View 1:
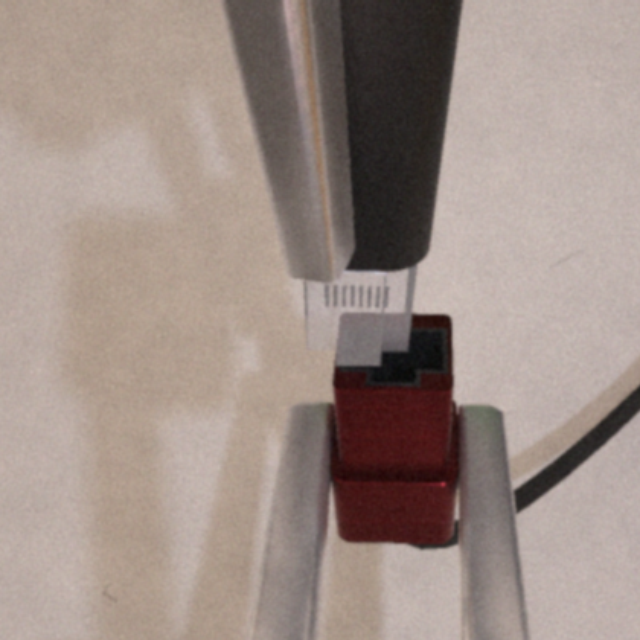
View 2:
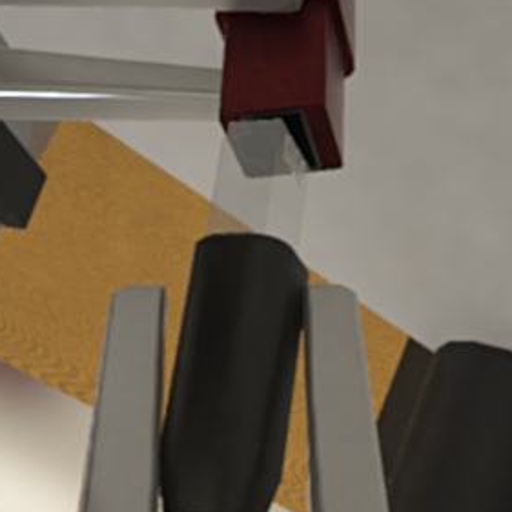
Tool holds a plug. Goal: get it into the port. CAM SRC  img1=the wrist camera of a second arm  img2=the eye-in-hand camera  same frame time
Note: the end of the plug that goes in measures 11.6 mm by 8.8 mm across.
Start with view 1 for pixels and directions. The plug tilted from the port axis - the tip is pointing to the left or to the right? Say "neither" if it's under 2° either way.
left
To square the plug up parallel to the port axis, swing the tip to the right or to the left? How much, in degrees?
4° right
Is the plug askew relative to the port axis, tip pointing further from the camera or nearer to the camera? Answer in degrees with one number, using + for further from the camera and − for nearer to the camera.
7
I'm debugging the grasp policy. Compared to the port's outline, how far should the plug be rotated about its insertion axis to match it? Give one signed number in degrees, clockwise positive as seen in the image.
4°
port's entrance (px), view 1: (394,349)
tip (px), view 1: (356,330)
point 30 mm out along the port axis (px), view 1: (391,108)
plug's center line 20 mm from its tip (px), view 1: (361,192)
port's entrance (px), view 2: (283,143)
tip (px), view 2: (271,144)
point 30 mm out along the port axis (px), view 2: (274,358)
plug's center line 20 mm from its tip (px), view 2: (247,295)
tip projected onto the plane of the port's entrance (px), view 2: (272,122)
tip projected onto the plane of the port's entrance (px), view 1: (358,351)
